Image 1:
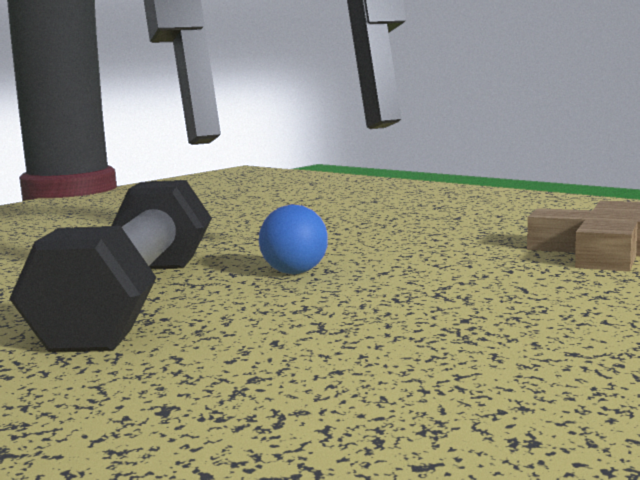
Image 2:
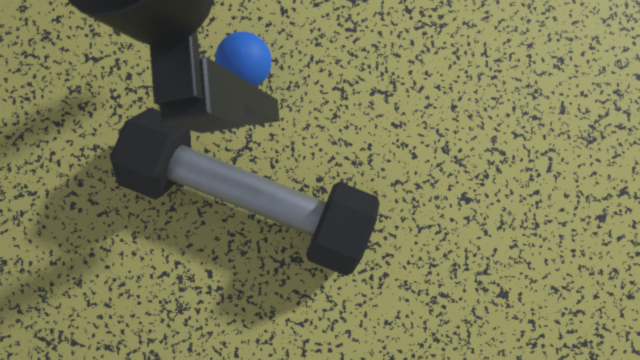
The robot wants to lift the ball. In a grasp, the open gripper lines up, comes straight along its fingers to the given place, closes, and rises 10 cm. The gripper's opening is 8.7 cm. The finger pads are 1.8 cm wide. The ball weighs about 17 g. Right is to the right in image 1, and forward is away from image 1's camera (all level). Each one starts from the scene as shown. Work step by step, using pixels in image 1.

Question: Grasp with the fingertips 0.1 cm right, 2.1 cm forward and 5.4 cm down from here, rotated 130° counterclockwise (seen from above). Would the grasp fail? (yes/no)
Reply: Open fingertips: (238, 225) and (380, 232)
Their height above the table: 2.3 cm
Way in: clear.
The fingers overlap it by 1.7 cm from their tips.
Width at the pads: 3.6 cm
Once gripped, the pads press on it about 10° from head-on.
Weight: about 17 g
Center of mass: (293, 239)
The pads can hold that.
Answer: no

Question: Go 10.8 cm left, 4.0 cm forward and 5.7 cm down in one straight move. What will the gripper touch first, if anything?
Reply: Path of the gripper's tip: (298, 133) to (118, 235)
Height above the table: 7.7 cm to 2.0 cm
After 11.2 cm, a finger hits the dumbbell at (209, 213).
Answer: The dumbbell
